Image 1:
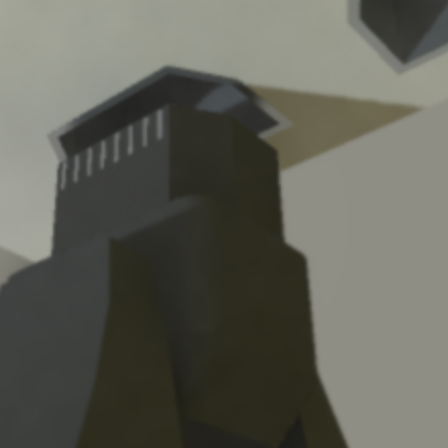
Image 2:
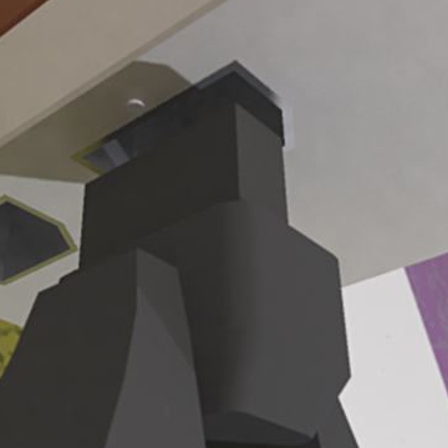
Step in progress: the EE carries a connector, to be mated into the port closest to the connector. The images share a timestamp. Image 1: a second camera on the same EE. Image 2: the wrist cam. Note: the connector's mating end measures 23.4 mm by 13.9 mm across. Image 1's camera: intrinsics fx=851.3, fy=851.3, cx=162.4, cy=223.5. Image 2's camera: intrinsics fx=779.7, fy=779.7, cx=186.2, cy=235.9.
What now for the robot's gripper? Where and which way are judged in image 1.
It's lined up and straight, so push it straight in.
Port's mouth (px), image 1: [155, 136]
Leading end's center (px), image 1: [154, 161]
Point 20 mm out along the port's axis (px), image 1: [154, 296]
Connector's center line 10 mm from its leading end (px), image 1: [153, 240]
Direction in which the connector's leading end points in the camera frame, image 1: [0.00, -0.87, 0.50]
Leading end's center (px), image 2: [194, 171]
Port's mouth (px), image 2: [193, 145]
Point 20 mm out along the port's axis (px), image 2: [194, 294]
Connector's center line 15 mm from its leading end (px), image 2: [195, 283]
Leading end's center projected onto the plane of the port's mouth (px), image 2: [194, 146]
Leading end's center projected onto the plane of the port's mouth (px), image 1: [154, 135]
